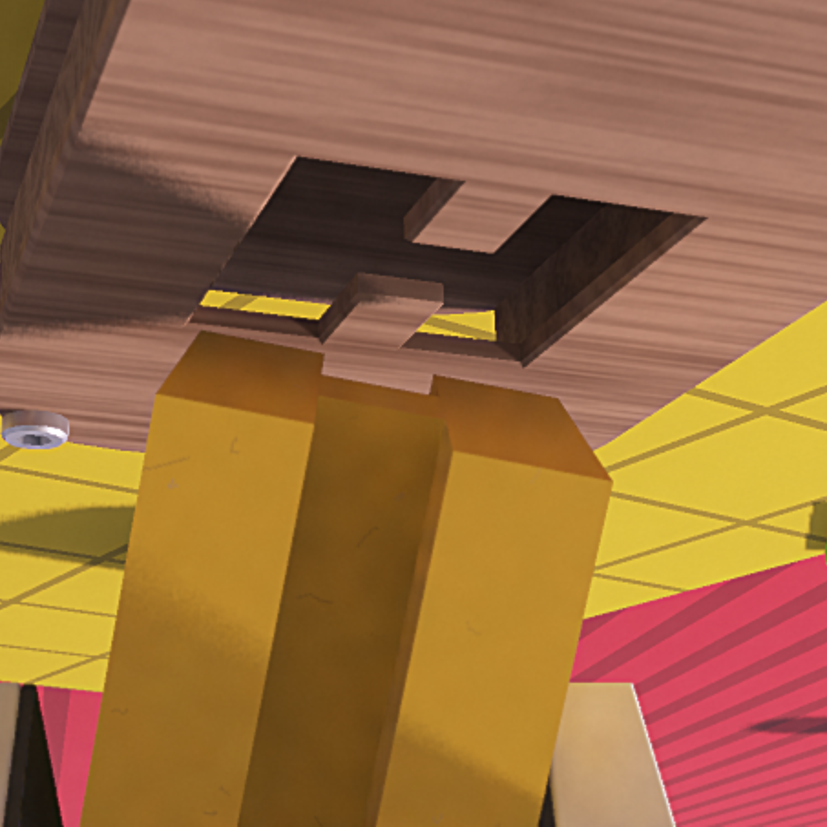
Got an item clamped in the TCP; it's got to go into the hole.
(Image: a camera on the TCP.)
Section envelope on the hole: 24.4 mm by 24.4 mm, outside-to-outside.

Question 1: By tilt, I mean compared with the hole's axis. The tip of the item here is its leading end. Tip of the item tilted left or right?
Right

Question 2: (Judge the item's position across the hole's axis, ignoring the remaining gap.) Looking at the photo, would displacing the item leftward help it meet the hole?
No

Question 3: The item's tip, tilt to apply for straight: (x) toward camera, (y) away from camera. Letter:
y

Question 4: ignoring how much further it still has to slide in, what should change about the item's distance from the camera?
make it farther

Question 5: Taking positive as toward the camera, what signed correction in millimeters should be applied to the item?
-5.8 mm
